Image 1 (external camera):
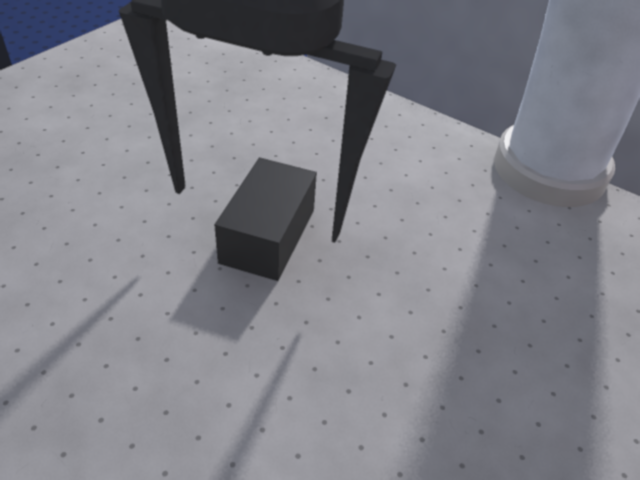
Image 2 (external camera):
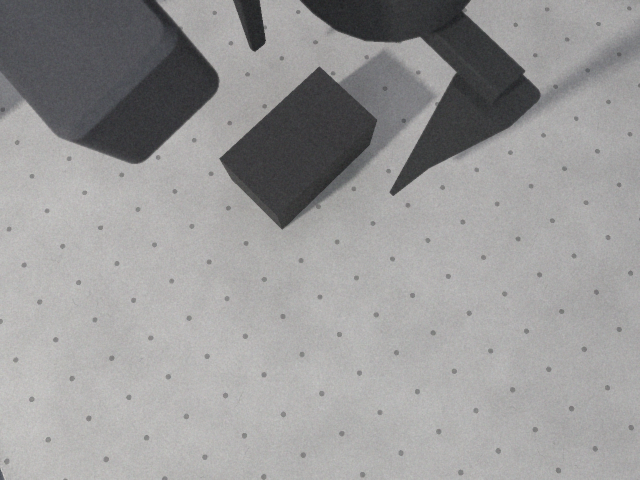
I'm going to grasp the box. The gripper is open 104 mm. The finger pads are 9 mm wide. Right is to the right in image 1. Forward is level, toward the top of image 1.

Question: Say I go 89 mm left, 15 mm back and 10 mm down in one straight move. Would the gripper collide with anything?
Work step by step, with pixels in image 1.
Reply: Path of the gripper's tip: (255, 214) to (108, 235)
Height above the table: 37 mm to 27 mm
After 34 mm, a finger hits the box at (278, 242).
Answer: Yes.
